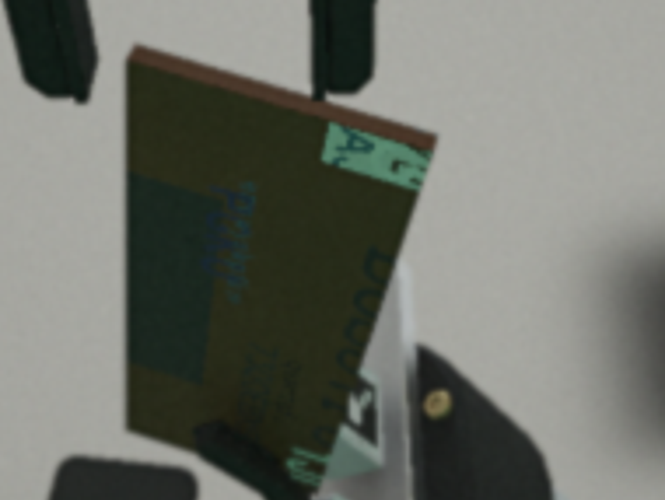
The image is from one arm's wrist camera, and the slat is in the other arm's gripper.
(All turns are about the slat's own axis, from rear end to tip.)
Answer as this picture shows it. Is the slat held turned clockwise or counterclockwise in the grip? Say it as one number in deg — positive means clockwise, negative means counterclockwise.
16
